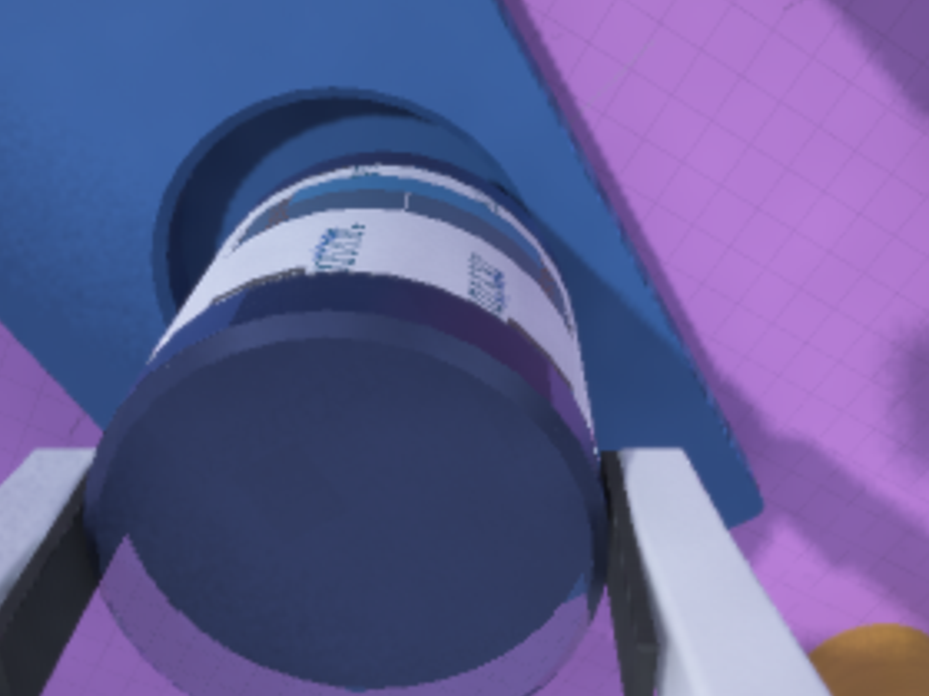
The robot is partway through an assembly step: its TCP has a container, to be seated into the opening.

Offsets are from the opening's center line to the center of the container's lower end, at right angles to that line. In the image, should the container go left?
Yes
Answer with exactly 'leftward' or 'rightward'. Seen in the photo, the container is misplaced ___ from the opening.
rightward
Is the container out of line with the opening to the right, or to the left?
right
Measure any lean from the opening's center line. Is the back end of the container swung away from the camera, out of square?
No
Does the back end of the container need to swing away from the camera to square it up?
Yes
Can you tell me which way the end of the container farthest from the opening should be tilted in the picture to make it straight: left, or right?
Right
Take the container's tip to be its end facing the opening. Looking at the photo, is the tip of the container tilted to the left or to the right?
To the right.
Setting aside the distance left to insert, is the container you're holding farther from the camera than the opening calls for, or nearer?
Farther
